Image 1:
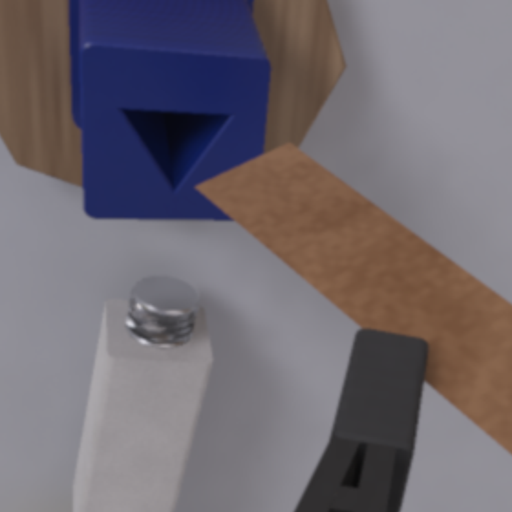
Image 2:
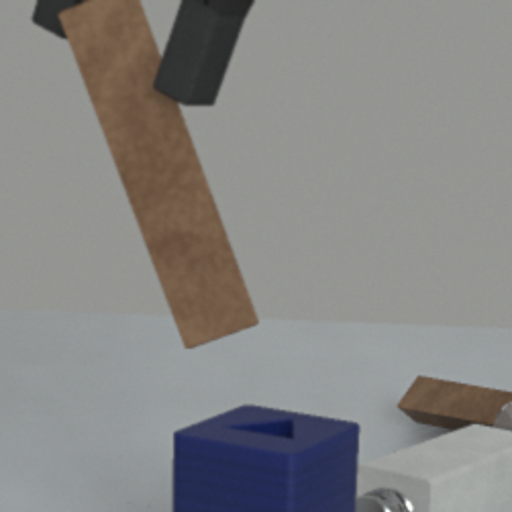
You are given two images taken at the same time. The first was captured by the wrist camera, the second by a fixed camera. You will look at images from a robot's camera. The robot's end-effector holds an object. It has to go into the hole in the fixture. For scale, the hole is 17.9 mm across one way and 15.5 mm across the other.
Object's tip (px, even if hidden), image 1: [248, 187]
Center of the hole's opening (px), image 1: [176, 140]
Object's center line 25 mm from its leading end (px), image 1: [339, 261]
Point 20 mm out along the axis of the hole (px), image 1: [186, 197]
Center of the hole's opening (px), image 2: [268, 427]
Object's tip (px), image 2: [228, 335]
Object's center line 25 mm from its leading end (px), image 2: [187, 224]
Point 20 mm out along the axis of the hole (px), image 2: [271, 337]
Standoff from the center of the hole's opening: 20 mm
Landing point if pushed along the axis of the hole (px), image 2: [226, 422]
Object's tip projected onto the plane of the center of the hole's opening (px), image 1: [233, 133]
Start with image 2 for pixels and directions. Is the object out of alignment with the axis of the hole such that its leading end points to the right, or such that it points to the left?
Right
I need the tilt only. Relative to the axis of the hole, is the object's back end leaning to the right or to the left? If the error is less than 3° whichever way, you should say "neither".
Left
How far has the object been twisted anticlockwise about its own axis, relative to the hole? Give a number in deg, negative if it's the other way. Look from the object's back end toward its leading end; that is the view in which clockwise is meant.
16
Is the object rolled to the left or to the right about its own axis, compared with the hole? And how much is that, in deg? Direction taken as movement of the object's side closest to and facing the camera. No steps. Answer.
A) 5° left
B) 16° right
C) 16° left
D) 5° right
B
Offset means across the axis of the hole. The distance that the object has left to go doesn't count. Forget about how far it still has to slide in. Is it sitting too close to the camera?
No
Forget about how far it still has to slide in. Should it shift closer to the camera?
Yes
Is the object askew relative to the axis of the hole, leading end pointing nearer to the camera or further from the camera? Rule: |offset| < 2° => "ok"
Nearer
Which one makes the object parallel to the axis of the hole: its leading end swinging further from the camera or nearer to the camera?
Further
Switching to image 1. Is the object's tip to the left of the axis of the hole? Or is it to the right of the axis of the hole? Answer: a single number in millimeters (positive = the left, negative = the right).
-10
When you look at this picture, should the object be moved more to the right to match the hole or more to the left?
left
